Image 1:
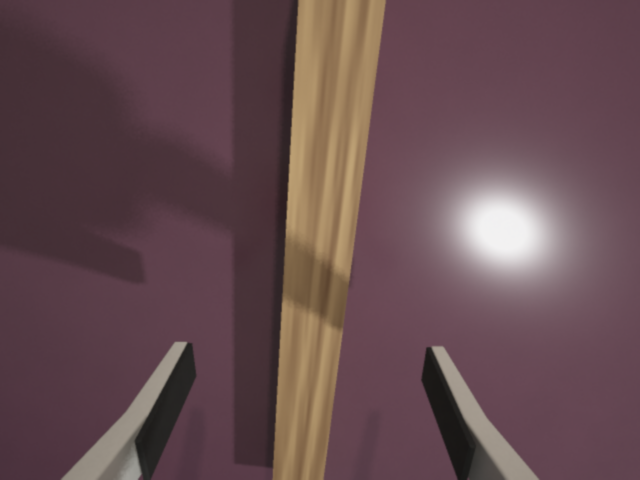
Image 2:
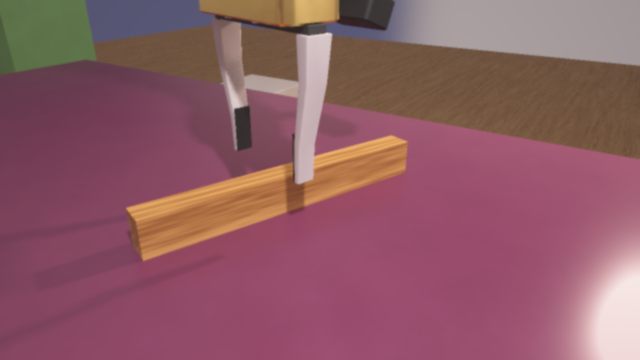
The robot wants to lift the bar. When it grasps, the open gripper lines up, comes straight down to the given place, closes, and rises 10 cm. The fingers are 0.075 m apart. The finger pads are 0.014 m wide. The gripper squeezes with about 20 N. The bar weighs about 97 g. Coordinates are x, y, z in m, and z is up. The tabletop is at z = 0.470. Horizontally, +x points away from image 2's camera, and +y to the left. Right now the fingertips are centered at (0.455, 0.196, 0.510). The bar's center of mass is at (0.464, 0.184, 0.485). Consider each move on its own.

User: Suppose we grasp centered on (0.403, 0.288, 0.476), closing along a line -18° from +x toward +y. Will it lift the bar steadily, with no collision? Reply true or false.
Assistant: false

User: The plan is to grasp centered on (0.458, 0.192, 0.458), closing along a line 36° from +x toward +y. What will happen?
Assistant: A finger hits the table on the way in.

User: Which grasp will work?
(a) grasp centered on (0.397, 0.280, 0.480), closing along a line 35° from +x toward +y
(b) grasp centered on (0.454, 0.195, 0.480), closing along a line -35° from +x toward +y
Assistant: (a)

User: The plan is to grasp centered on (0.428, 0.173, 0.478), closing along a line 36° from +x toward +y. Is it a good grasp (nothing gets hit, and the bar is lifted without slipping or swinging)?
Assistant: No

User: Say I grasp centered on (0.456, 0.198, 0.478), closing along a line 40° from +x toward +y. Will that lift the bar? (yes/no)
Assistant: yes

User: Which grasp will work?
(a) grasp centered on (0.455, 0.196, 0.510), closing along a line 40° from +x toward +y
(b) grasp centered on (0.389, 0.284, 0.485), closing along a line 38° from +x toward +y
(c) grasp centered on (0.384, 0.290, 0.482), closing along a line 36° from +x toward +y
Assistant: (b)
